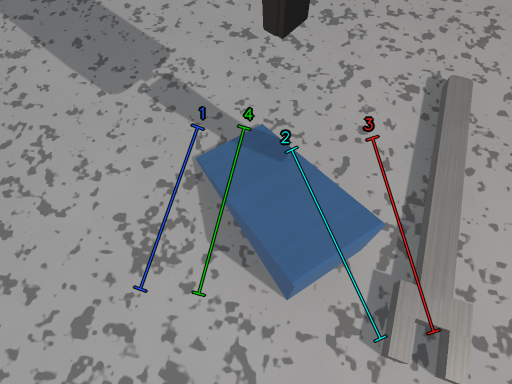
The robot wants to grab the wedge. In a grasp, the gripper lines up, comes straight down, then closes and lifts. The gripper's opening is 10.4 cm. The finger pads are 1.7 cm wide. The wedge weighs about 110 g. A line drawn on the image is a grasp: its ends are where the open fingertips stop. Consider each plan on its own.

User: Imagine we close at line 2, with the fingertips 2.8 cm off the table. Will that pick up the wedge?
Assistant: No.

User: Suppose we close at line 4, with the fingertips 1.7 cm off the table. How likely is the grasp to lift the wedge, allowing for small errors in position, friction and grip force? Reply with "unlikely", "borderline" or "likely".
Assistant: unlikely

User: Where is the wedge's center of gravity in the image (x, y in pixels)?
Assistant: [288, 212]
